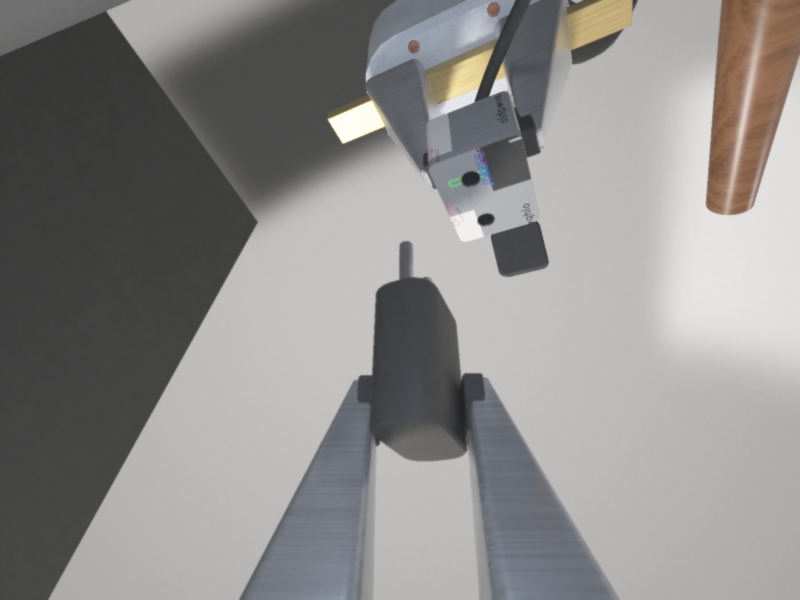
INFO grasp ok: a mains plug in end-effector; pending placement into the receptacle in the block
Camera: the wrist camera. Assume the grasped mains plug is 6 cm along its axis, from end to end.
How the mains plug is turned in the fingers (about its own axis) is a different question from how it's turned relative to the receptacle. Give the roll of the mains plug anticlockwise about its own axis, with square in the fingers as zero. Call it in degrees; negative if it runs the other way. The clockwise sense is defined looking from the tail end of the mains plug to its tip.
+19
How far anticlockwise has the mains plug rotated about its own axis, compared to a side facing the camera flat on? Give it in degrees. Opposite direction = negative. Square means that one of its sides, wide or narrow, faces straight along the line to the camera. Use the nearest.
+19
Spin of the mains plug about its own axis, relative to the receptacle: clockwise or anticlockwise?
clockwise
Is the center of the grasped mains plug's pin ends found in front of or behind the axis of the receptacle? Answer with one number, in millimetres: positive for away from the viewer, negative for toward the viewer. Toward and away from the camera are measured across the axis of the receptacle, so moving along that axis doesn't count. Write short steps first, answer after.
Tip at [416, 263], receptacle at [478, 200]
Gap along the axis ≈ 17.4 mm
Pushed straight in, it lands at [415, 225]
Its miss has a component of 18.0 px away from the viewer
Scale that way ≈ 2.16 px/mm
Offset = 18.0 / 2.16 = 8.3 mm
Final answer: +8.3
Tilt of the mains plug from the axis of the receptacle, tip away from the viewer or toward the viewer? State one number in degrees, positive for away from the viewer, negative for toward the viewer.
0
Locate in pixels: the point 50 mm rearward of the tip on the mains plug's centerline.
[420, 407]
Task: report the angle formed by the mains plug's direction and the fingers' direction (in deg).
0°
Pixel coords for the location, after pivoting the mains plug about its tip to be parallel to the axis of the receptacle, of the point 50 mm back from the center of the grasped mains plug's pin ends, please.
[420, 407]
